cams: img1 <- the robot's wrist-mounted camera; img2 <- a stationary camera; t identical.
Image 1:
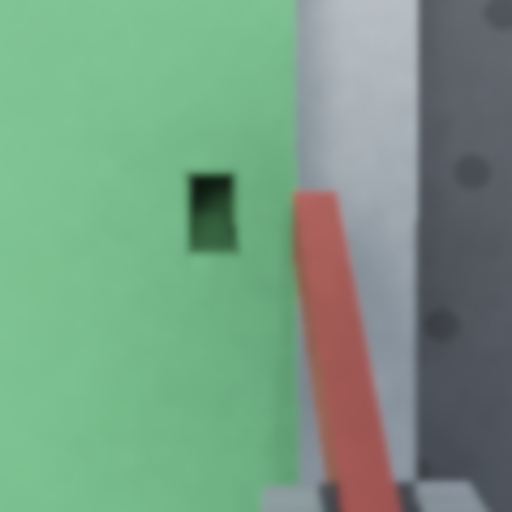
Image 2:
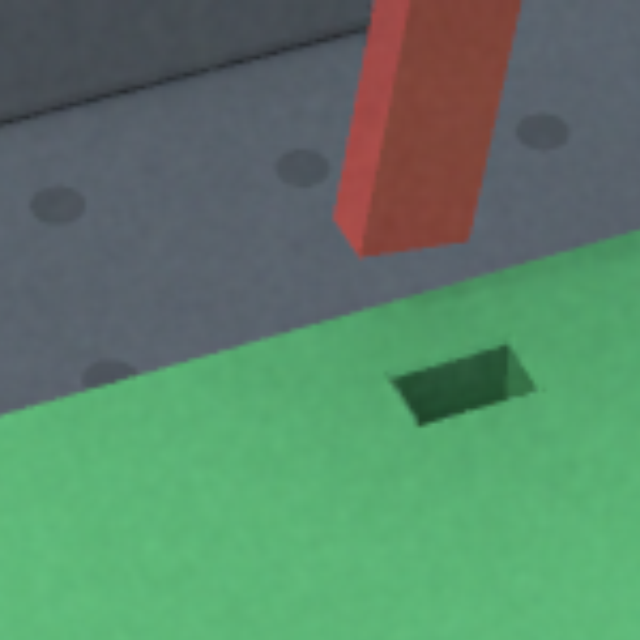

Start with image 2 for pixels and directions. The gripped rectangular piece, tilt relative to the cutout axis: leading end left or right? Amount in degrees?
Left, 8 deg
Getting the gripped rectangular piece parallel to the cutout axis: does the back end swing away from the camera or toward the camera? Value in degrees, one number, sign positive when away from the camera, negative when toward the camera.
-6
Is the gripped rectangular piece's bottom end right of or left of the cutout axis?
Left
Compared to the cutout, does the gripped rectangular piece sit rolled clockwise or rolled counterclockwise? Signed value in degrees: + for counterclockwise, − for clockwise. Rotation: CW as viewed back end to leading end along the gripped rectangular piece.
0
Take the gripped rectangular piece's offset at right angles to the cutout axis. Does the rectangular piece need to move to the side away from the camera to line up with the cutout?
No
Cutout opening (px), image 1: (212, 215)
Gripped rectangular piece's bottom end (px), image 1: (314, 227)
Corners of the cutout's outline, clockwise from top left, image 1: (187, 175), (234, 175), (236, 255), (189, 255)
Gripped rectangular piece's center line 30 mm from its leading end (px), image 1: (349, 428)
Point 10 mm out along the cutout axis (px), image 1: (212, 255)
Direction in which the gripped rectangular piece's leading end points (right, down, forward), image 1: [0.00, -0.41, 0.91]
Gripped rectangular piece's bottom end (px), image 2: (401, 229)
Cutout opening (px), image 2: (465, 380)
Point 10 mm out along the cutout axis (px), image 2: (472, 251)
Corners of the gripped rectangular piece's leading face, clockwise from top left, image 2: (333, 218), (442, 202), (469, 241), (359, 257)
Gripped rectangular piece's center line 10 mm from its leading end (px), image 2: (430, 87)
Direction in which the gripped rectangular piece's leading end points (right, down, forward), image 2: [-0.16, 0.63, 0.76]
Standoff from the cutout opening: 4.0 mm
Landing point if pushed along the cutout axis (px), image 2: (399, 281)
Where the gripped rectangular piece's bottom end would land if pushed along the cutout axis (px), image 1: (312, 211)
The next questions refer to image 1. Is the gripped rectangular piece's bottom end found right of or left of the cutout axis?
Right
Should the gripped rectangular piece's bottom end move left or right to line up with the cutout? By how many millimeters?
Left, 9.1 mm
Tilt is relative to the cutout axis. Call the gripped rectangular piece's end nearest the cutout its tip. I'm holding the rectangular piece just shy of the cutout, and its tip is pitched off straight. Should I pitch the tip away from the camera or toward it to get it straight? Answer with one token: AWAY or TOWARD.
AWAY
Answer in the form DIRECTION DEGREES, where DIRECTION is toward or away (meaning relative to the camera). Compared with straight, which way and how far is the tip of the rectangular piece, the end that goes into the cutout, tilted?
toward 10
